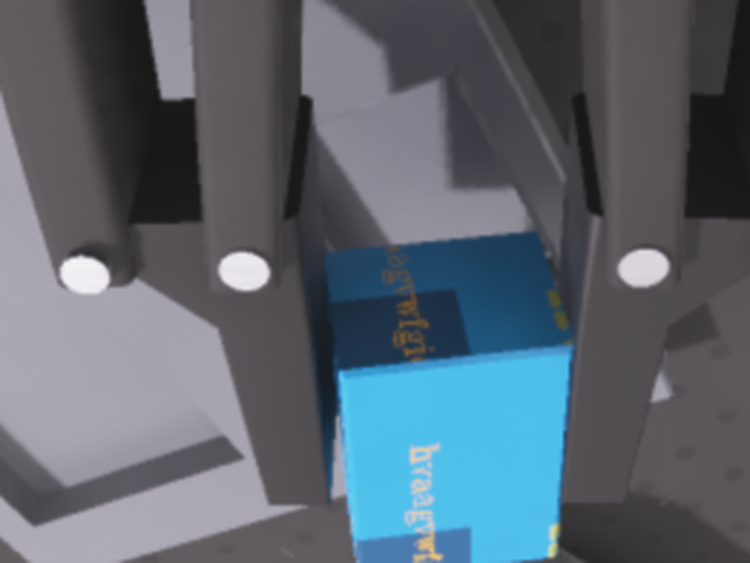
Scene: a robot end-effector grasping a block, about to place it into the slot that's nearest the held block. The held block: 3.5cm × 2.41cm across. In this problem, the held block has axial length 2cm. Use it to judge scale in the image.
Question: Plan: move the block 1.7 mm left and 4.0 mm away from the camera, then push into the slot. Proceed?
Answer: No. That move goes the wrong way. Tilt the block's rear end 9° left and 2° away from the camera, pivoting on its leading end. Roll it 25° counterclockwise, as seen from its rear end. Shift the block 1.7 mm left and 4.0 mm toward the camera. Then guide it straight in.
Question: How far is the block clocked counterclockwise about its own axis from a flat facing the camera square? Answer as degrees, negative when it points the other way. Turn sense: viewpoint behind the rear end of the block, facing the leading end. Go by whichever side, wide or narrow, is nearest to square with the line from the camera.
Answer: -8
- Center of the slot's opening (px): (420, 222)
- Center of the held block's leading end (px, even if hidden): (432, 351)
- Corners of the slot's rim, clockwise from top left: (263, 155), (450, 80), (564, 286), (394, 342)
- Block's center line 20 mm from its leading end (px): (458, 475)
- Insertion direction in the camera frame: [-0.01, -0.75, 0.66]
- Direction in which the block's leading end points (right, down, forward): [-0.16, -0.72, 0.68]
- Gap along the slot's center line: 19.4 mm
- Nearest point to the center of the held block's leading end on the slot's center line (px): (418, 327)
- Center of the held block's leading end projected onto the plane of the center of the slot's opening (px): (433, 246)
